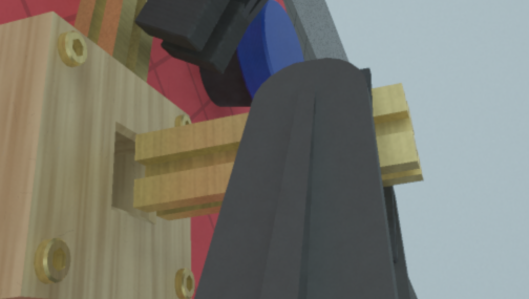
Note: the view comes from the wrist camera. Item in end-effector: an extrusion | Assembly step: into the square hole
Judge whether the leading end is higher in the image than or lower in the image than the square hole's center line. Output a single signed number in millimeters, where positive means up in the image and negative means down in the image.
-1

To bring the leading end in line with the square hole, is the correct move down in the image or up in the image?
Up

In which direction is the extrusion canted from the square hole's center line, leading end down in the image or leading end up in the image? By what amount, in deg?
0.0°

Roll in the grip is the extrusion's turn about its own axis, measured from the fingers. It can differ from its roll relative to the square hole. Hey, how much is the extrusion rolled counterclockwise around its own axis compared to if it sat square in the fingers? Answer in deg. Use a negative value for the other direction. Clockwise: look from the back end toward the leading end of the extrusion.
+27.0

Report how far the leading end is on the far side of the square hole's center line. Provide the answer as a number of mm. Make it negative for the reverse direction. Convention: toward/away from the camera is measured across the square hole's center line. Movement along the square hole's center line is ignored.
-1

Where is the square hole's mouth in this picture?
[136, 174]

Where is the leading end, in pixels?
[152, 178]

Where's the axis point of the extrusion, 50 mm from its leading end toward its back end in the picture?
[386, 137]

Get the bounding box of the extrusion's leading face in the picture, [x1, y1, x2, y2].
[133, 134, 169, 220]

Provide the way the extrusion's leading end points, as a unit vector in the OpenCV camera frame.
[-0.95, 0.21, 0.22]

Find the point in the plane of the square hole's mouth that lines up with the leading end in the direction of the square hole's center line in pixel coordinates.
[134, 181]

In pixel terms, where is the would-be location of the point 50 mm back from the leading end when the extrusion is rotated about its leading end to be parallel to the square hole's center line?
[386, 137]

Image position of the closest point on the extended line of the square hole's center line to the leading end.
[154, 171]

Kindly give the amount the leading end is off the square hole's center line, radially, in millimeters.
2 mm
